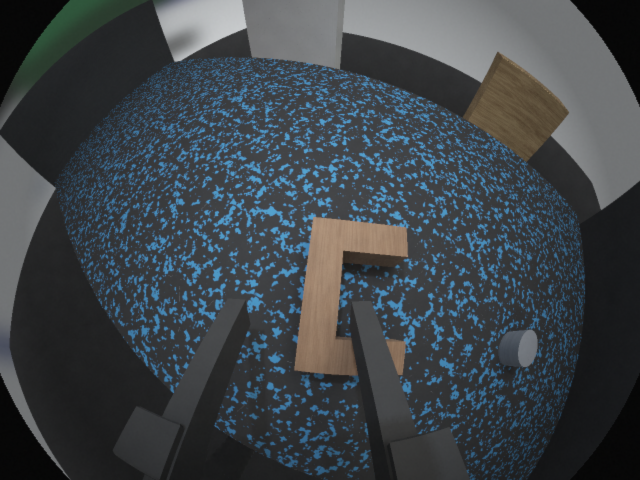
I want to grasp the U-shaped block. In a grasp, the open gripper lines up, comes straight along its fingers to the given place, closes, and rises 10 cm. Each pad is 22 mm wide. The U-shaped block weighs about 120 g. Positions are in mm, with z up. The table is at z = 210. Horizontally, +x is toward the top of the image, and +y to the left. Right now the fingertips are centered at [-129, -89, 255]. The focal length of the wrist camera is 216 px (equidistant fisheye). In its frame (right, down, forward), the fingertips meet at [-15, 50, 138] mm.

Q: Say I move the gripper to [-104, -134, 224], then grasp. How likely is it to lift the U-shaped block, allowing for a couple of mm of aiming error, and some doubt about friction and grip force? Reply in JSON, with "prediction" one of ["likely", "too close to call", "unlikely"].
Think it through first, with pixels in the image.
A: Open fingertips: [314, 285] and [395, 283]
Their height above the table: 14 mm
Way in: a finger hits the U-shaped block at [300, 321].
Answer: {"prediction": "unlikely"}

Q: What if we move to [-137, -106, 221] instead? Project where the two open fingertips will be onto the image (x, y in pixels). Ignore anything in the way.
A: [280, 323] and [364, 323]

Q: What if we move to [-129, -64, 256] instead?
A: [216, 309] and [313, 314]

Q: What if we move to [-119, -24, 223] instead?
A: [195, 295] and [266, 301]

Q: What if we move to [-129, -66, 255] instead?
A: [219, 308] and [316, 313]
